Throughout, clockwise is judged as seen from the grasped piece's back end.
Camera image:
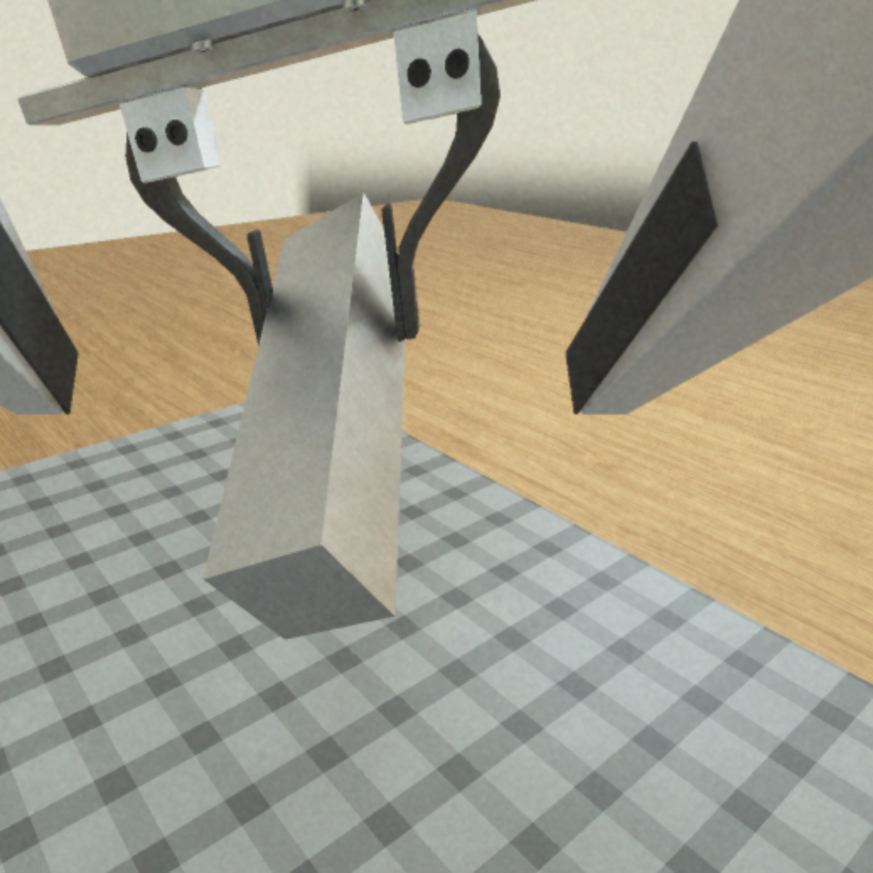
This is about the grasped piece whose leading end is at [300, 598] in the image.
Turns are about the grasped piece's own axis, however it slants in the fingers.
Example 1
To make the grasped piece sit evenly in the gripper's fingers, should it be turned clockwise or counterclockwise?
Counterclockwise

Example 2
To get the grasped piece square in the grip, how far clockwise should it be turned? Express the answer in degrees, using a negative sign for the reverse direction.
-18.9
